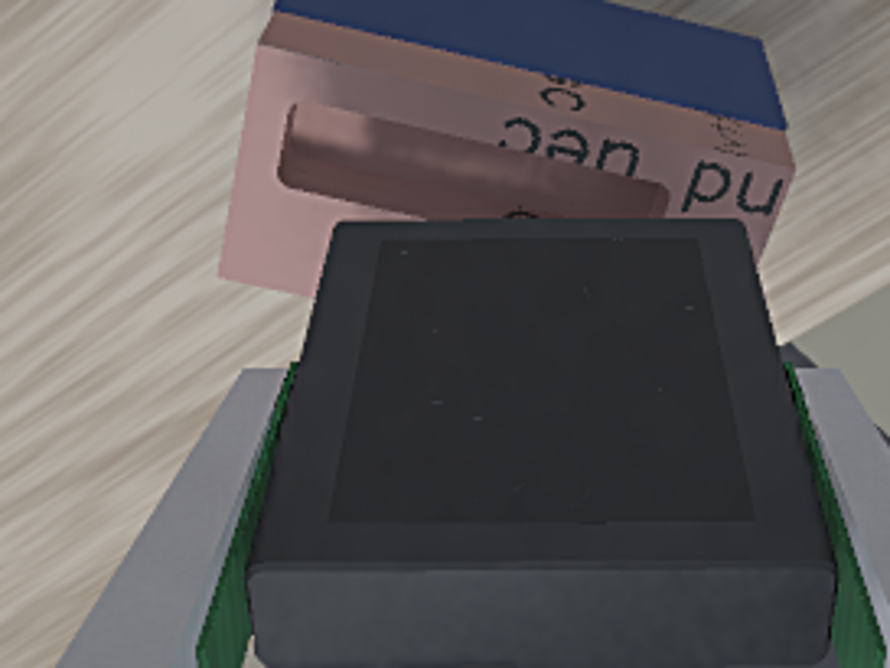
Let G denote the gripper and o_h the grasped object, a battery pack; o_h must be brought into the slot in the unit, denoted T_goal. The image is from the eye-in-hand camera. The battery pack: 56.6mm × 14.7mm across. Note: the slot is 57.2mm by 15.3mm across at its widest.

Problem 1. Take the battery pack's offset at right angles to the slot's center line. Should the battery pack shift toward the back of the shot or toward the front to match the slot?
Toward the front
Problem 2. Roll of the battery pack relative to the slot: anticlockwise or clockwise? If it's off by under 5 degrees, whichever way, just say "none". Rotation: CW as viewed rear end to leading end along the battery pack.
anticlockwise
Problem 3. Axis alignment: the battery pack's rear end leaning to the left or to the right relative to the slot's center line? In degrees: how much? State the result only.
right, 2 degrees
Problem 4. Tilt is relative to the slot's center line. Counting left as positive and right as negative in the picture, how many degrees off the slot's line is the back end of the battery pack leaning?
-2°
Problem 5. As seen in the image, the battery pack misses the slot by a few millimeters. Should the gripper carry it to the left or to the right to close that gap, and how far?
To the left, 10.4 mm
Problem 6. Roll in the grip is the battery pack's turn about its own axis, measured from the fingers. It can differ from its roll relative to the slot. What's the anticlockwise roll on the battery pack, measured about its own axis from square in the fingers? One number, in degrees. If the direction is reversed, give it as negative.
0
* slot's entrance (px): (473, 185)
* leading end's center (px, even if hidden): (539, 260)
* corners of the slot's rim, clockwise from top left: (290, 97), (674, 186), (645, 268), (274, 185)
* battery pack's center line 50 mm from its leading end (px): (541, 567)
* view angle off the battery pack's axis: 37 degrees
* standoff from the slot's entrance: 12.8 mm
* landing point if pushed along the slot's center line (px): (542, 207)
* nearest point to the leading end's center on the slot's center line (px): (465, 237)
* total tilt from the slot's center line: 2 degrees
